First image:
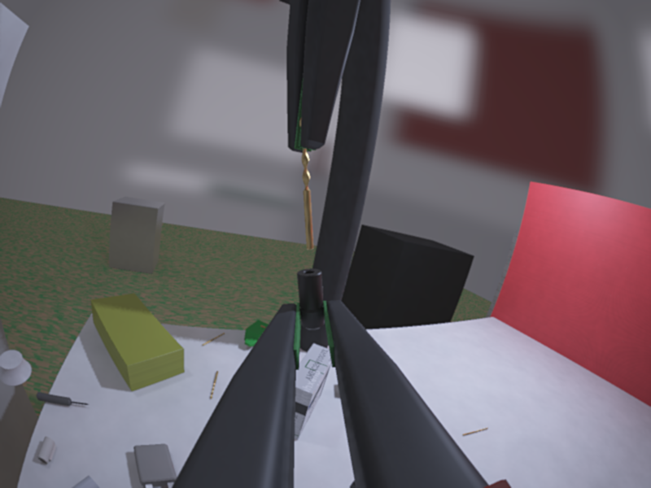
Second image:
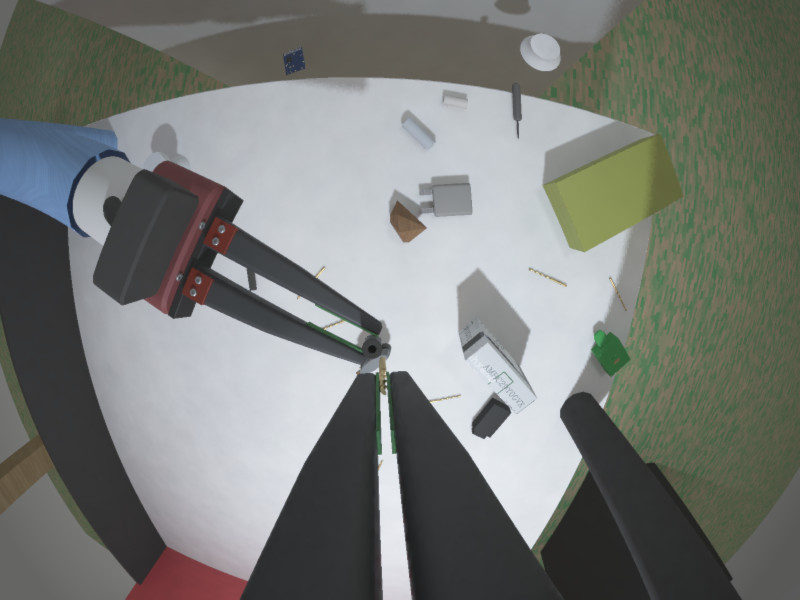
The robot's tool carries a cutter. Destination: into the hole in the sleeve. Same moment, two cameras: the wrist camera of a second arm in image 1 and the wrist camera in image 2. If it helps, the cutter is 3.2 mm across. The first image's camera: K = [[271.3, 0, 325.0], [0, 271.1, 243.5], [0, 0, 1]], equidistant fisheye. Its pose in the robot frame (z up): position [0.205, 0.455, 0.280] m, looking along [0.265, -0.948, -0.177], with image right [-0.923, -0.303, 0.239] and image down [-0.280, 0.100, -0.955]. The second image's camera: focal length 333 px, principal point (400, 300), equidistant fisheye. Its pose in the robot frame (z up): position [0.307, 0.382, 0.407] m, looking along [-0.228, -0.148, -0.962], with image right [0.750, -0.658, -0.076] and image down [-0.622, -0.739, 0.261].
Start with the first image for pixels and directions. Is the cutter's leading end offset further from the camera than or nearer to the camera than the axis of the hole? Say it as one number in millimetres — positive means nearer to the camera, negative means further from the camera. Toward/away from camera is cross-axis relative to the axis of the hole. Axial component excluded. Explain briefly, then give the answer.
Leading end at (310, 248), hole at (309, 271)
Gap along the axis ≈ 8.8 mm
Pushed straight in, it lands at (311, 267)
Its miss has a component of 4.3 px further from the camera
Scale that way ≈ 0.64 px/mm
Offset = 4.3 / 0.64 = 6.7 mm
=> -6.7

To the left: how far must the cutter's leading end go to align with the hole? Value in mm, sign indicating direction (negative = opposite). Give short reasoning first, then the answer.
Leading end at (310, 248), hole at (309, 271)
Gap along the axis ≈ 8.8 mm
Pushed straight in, it lands at (311, 267)
Its miss has a component of 2.7 px to the right
Scale that way ≈ 2.22 px/mm
Offset = 2.7 / 2.22 = 1.2 mm
=> 1.2
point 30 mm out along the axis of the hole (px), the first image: (304, 203)
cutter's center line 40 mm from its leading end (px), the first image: (305, 160)
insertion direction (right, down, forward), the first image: [0.05, 0.98, 0.20]
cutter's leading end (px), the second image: (382, 359)
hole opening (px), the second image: (372, 349)
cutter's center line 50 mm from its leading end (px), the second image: (383, 384)
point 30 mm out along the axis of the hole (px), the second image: (370, 359)
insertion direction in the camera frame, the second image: [-0.06, 0.00, 1.00]
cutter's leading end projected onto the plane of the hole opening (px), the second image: (382, 356)
